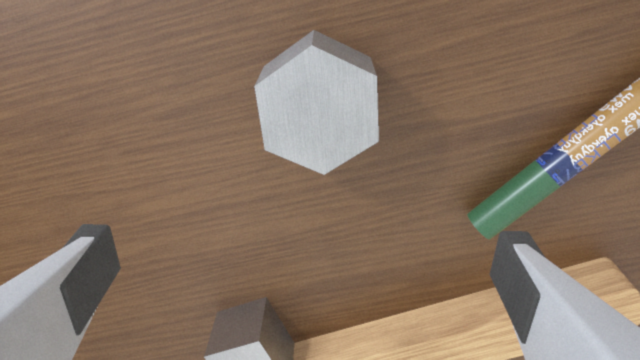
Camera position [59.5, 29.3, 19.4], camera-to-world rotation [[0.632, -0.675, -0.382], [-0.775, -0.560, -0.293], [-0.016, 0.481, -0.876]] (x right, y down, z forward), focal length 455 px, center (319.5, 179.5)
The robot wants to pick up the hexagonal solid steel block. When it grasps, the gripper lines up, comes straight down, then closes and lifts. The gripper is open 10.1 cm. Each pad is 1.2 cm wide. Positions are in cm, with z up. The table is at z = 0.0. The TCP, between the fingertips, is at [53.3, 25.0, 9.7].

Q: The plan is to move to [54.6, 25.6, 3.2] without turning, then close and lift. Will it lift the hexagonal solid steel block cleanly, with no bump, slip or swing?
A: No

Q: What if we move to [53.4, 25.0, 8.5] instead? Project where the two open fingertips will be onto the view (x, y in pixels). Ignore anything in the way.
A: [135, 219] and [484, 225]

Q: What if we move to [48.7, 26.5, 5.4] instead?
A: [72, 233] and [338, 237]

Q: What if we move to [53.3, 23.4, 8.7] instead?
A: [178, 254] and [518, 260]

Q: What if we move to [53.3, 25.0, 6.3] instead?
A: [157, 185] and [461, 190]

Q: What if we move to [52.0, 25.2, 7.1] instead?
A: [126, 218] and [434, 223]

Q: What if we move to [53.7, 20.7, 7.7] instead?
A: [264, 270] and [571, 276]
